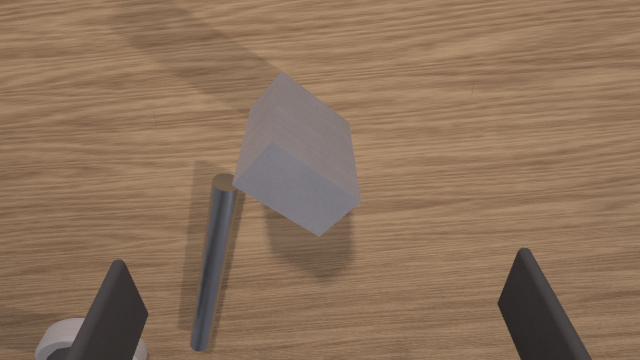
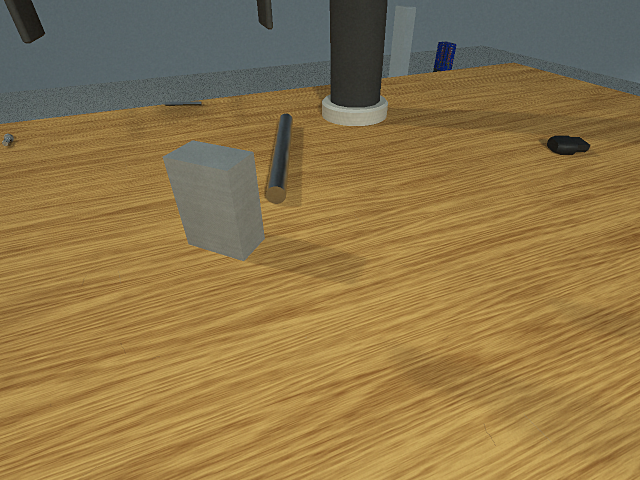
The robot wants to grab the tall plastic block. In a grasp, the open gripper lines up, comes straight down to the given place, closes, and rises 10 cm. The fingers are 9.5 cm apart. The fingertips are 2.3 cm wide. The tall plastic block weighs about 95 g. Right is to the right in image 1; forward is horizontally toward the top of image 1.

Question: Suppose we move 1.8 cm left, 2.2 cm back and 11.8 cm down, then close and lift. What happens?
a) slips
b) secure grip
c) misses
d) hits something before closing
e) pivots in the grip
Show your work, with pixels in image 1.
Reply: Open fingertips: (189, 128) and (373, 123)
Their height above the table: 2.8 cm
Way in: clear.
The fingers overlap it by 4.4 cm from their tips.
Width at the pads: 4.7 cm
Once gripped, the pads press on it about 10° from head-on.
Weight: about 95 g
Center of mass: (299, 149), 1.0 cm horizontally from the middle of where it's gripped
The pads can hold that.
Answer: b

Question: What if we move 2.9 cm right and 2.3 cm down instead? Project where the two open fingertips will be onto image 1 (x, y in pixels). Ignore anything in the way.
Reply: (258, 224) and (571, 215)
